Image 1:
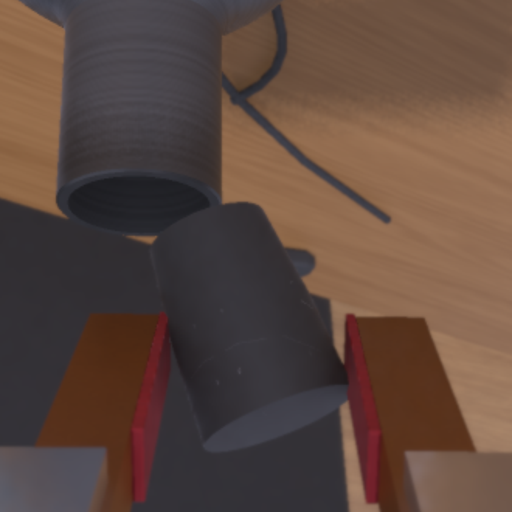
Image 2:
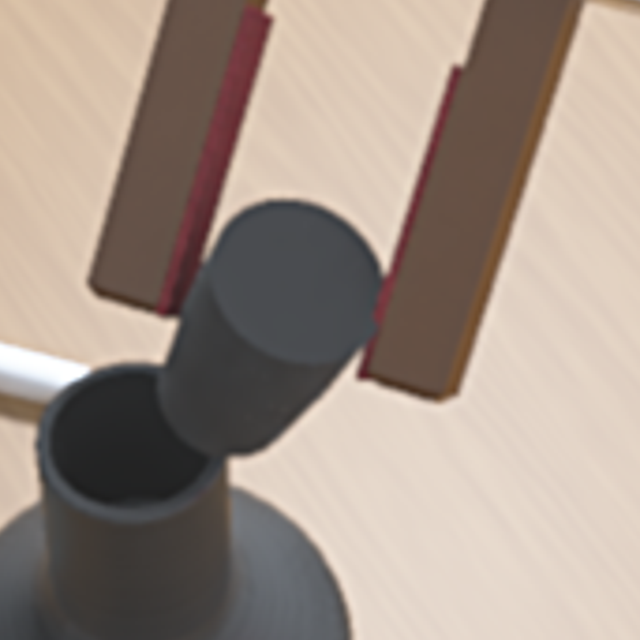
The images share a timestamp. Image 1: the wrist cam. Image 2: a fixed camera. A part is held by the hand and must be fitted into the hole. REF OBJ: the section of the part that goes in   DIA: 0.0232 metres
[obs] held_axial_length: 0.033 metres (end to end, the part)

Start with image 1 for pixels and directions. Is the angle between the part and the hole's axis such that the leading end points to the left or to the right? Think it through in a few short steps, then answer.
Leading end at (207, 233)
30 mm back along its center line: (273, 403)
If it were straight, that would be at (207, 415)
The difference has a component of 66.3 px to the right
At about 6.54 px/mm, that's 66.3 / 6.54 = 10.1 mm
Its back end leans asin(10.1 / 30) = 20° that way, so its leading end points to the left
Final answer: Left

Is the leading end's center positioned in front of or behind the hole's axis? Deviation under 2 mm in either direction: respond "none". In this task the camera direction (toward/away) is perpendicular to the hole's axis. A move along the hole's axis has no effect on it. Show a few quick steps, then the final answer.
Image 1: leading end at (207, 233), hole at (139, 206)
Image 2: leading end at (224, 396), hole at (131, 438)
Let g be the gap along the axis, d the offset away from image 1's camera, and s the offset to the right in image 1
s ≈ 11.3 mm
In image 1 it looks 4.1 mm out along the axis: 0.92 g + 0.4 d - 0.01 s = 4.1
In image 2 it looks 4.9 mm out along the axis: 0.58 g - 0.69 d - 0.43 s = 4.9
Solving: g = 7.9 mm, d = -7.5 mm
Final answer: In front

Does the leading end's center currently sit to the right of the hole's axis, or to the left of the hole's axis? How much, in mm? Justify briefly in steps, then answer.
Leading end at (207, 233), hole at (139, 206)
Gap along the axis ≈ 7.9 mm
Pushed straight in, it lands at (207, 189)
Its miss has a component of 67.9 px to the right
Scale that way ≈ 6.01 px/mm
Offset = 67.9 / 6.01 = 11.3 mm
Final answer: Right, 11.3 mm

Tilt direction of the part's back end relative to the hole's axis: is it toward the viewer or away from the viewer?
Toward
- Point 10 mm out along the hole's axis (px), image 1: (138, 261)
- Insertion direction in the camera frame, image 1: [-0.01, -0.94, 0.35]
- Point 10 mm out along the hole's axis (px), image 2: (128, 397)
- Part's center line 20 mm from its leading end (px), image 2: (268, 327)
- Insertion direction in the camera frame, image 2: [0.09, 0.43, 0.90]
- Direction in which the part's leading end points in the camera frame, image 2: [-0.22, 0.29, 0.93]
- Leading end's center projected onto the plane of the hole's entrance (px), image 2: (225, 429)
